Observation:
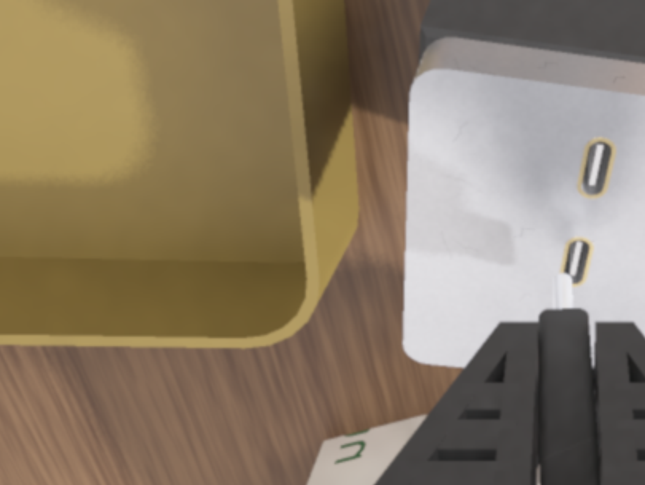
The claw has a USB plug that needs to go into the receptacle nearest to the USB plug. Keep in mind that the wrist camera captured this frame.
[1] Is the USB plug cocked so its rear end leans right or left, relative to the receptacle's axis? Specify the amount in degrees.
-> Right, 2°
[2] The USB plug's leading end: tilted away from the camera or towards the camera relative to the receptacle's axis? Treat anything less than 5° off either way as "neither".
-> neither
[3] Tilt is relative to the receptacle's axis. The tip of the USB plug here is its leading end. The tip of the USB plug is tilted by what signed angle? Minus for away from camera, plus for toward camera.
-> +2°
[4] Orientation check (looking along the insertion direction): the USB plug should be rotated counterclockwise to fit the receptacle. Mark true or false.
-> False
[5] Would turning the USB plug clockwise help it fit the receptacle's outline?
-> Yes.
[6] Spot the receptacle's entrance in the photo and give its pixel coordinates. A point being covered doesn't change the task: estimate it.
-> (576, 262)
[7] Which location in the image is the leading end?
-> (562, 293)
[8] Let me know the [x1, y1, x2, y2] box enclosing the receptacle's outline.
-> [562, 239, 589, 284]
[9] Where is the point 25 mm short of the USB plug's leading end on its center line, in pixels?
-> (568, 460)
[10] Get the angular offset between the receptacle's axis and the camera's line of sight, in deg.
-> 43°
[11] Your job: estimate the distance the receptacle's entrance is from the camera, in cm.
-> 10.6 cm
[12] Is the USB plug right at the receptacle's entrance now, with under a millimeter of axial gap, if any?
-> No
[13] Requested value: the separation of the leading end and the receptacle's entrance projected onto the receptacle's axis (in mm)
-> 6.5 mm
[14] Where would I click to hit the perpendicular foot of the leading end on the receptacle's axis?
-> (576, 294)
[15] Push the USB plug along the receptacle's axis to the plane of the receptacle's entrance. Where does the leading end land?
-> (562, 260)
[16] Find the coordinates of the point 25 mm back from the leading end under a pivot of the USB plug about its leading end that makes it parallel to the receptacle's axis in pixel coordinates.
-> (561, 456)
